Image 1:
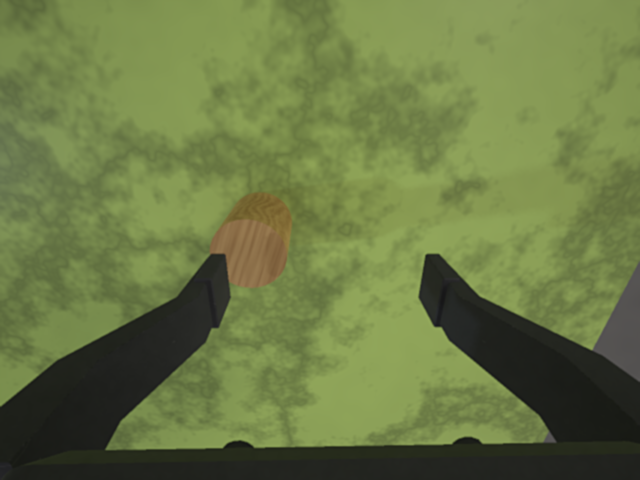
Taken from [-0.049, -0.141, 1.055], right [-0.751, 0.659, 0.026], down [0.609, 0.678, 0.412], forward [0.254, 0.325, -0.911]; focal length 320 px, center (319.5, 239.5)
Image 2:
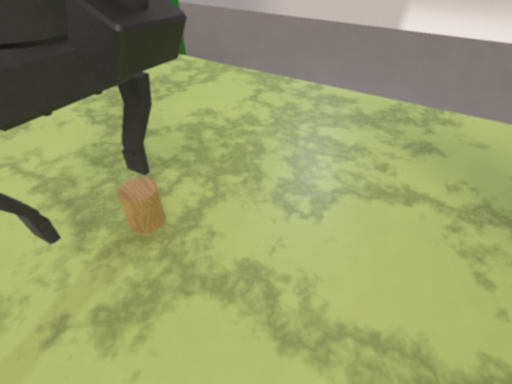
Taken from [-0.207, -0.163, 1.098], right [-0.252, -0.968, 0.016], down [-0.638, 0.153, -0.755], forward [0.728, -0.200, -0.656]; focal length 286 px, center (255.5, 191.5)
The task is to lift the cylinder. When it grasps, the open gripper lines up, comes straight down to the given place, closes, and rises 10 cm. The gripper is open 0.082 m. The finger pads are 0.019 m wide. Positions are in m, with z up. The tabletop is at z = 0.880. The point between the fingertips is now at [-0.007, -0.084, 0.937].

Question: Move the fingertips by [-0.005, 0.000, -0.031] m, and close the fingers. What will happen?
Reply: A finger hits the cylinder on the way in.
